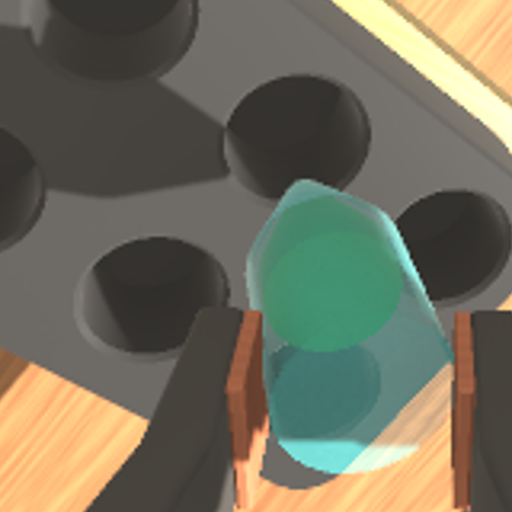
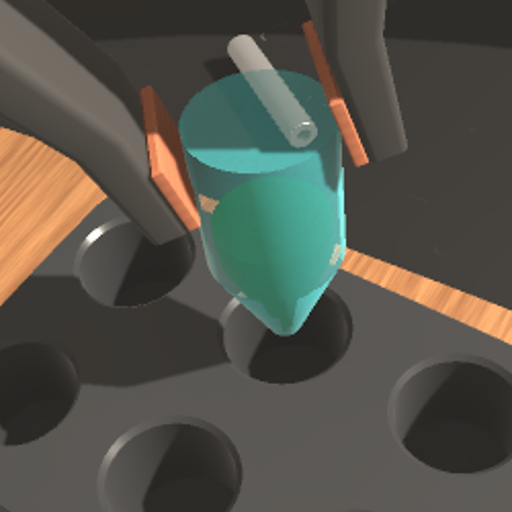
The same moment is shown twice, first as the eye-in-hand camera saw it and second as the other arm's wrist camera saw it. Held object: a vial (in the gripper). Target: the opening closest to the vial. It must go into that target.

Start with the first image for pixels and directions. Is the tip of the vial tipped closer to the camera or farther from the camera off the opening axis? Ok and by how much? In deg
0 degrees
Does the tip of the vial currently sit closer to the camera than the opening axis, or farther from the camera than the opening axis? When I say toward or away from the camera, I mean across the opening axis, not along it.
farther
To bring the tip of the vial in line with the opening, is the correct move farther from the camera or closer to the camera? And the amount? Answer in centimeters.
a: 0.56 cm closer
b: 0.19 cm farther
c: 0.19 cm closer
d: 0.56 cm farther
a
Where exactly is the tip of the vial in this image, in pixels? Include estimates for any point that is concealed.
(303, 195)
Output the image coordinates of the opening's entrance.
(295, 142)
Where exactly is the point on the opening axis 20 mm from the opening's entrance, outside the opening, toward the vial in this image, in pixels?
(313, 195)
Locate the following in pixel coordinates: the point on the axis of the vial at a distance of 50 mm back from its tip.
(360, 378)
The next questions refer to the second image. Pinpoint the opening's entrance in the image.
(284, 329)
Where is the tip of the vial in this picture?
(285, 323)
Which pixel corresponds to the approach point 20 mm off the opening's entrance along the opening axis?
(276, 267)
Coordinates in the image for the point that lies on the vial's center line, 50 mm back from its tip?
(261, 135)
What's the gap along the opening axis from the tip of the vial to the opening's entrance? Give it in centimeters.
0.96 cm
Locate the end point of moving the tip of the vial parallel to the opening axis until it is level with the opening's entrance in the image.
(289, 350)
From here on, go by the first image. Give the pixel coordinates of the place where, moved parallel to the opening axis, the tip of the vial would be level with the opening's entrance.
(296, 170)
